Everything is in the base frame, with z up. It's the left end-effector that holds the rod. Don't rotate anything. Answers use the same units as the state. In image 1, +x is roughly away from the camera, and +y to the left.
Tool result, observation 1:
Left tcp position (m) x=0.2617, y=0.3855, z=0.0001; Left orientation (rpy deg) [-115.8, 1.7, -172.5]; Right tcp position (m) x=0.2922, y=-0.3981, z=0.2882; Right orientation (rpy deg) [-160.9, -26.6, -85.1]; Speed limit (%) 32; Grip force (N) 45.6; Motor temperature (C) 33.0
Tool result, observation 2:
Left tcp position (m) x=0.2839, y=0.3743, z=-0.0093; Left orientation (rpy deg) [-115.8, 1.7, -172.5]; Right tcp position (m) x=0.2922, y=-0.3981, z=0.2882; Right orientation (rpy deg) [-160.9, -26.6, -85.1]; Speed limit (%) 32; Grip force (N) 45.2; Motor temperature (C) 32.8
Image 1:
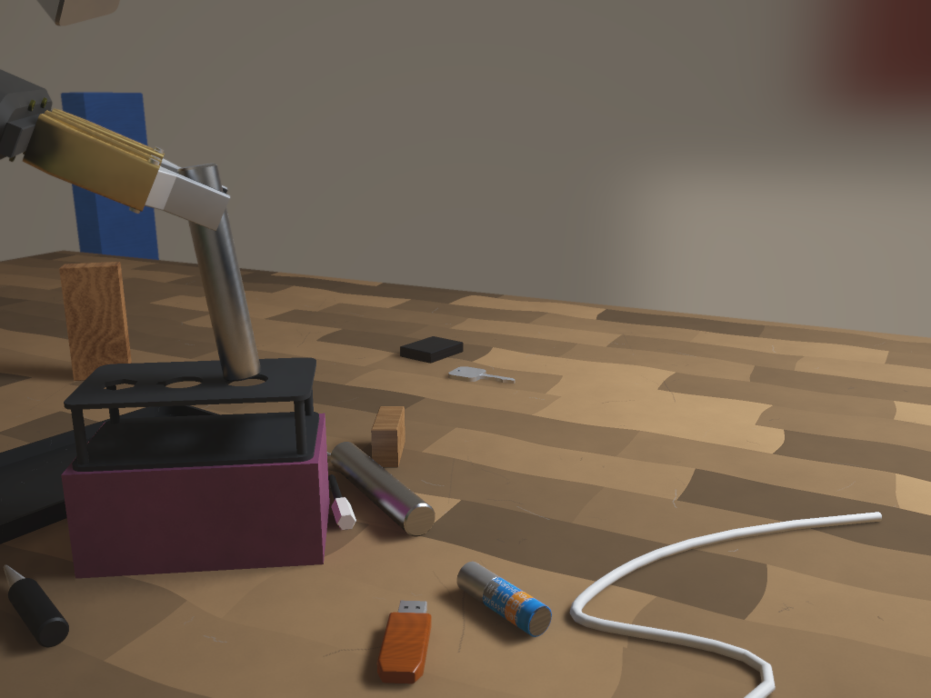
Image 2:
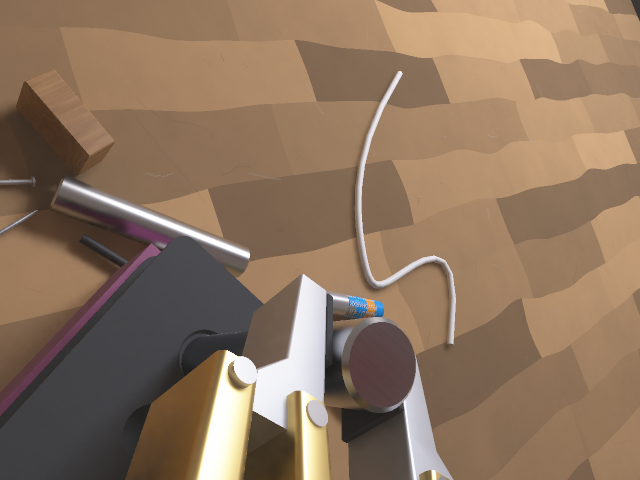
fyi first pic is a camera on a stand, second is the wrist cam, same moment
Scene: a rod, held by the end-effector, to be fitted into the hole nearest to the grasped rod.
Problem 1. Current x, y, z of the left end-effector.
x=0.2839, y=0.3743, z=-0.0093

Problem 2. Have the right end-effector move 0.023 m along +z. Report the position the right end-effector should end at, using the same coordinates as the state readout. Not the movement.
x=0.2922, y=-0.3981, z=0.3112
